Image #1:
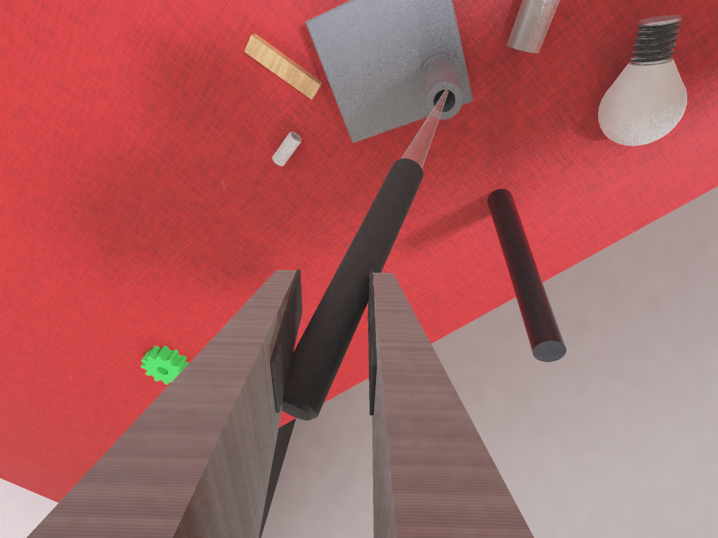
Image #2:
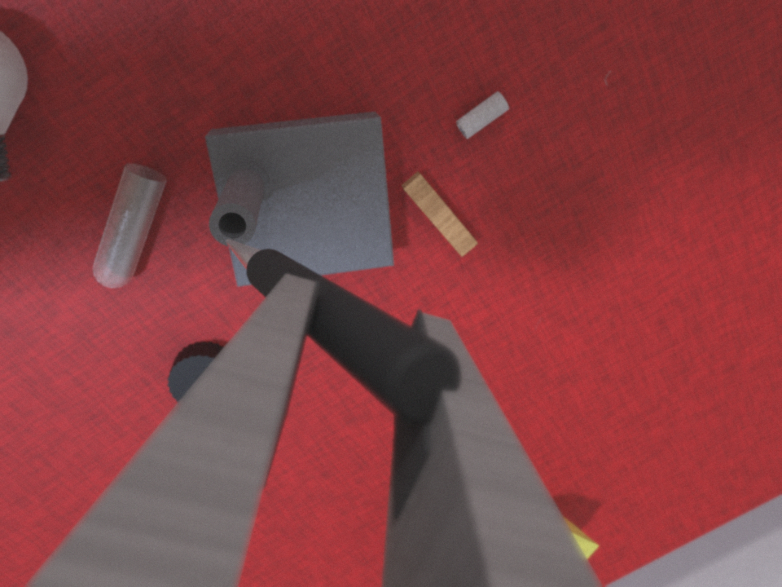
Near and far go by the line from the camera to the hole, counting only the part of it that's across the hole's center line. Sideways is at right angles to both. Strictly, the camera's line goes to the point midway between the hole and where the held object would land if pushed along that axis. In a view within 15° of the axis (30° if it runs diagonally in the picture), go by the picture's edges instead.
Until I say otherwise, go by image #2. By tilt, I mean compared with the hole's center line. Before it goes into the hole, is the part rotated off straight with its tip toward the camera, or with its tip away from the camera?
It's rotated with its tip away from the camera.
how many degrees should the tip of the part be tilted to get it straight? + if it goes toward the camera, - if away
+16°
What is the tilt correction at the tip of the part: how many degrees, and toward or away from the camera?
16° toward the camera
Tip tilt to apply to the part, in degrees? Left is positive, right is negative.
-12°
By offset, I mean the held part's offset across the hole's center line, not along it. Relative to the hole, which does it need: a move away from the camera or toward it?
toward
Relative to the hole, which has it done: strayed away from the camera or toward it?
away
